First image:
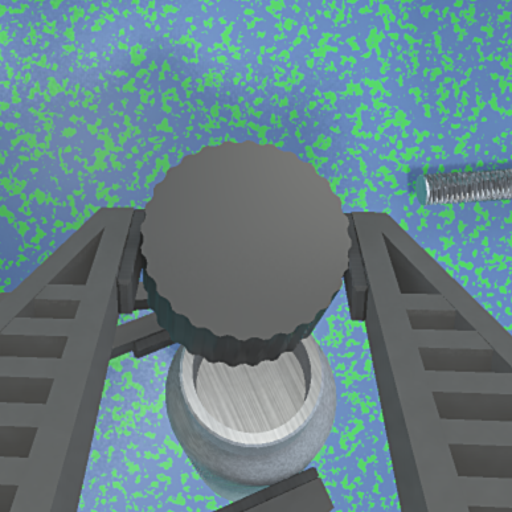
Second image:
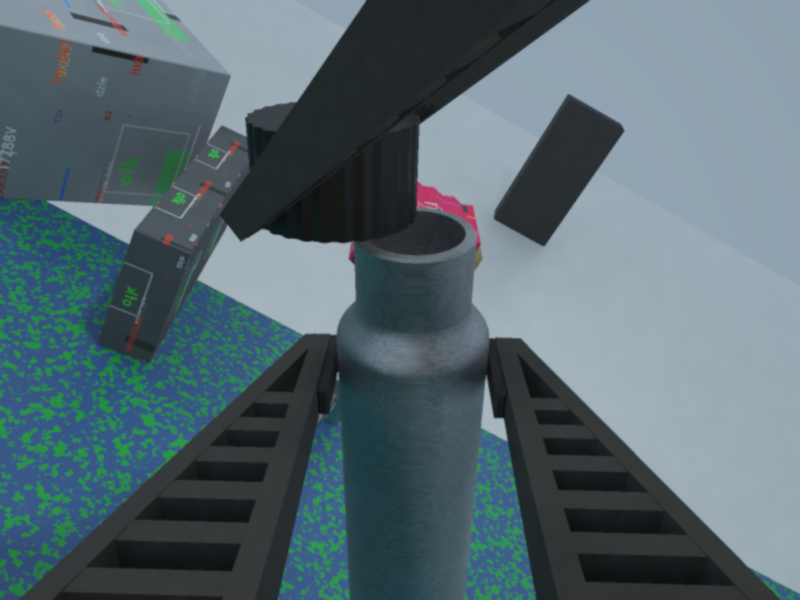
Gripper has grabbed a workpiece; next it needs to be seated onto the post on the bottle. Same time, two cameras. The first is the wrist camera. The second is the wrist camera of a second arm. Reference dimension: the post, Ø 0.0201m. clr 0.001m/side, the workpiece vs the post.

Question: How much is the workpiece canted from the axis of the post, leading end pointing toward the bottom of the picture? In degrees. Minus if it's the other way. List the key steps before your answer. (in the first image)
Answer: Leading end at (236, 272)
10 mm back along its center line: (242, 250)
If it were straight, that would be at (235, 251)
The difference has a component of 1.6 px toward the top of the picture
At about 7.2 px/mm, that's 1.6 / 7.2 = 0.2 mm
Its back end leans asin(0.2 / 10) = 1° that way, so its leading end points toward the bottom of the picture
Answer: +1

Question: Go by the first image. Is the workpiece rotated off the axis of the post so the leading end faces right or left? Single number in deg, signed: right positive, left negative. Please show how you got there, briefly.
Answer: Leading end at (236, 272)
10 mm back along its center line: (242, 250)
If it were straight, that would be at (235, 251)
The difference has a component of 6.3 px right
At about 7.5 px/mm, that's 6.3 / 7.5 = 0.8 mm
Its back end leans asin(0.8 / 10) = 5° that way, so its leading end points left
Answer: -5

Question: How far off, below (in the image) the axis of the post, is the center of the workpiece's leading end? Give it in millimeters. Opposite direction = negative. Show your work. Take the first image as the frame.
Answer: Leading end at (236, 272), post at (251, 371)
Gap along the axis ≈ 1.3 mm
Pushed straight on, it lands at (236, 274)
Its miss has a component of 96.4 px toward the top of the picture
Scale that way ≈ 7.02 px/mm
Offset = 96.4 / 7.02 = 13.7 mm
Answer: -13.7
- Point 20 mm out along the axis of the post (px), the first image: (253, 341)
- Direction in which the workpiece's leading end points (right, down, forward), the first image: [-0.01, 0.43, 0.90]
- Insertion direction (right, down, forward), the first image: [0.08, 0.41, 0.91]
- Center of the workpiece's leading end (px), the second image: (335, 212)
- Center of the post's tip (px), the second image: (415, 231)
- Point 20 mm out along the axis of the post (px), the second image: (418, 108)
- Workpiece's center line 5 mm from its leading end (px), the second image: (334, 183)
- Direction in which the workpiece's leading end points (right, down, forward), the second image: [-0.02, 0.89, 0.45]
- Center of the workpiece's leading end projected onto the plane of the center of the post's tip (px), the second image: (335, 220)

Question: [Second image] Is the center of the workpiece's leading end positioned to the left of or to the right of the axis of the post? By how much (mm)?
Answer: Left, 13.1 mm
